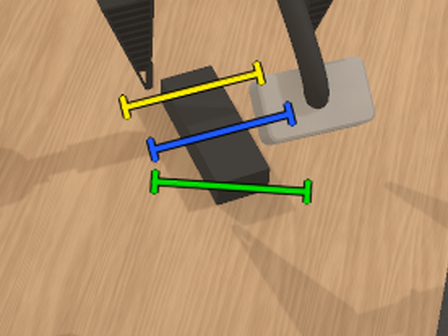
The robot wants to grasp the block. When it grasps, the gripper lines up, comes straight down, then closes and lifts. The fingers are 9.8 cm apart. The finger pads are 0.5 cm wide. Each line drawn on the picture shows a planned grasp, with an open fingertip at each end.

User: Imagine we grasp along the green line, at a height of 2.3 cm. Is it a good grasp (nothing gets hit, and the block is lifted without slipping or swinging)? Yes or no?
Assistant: No
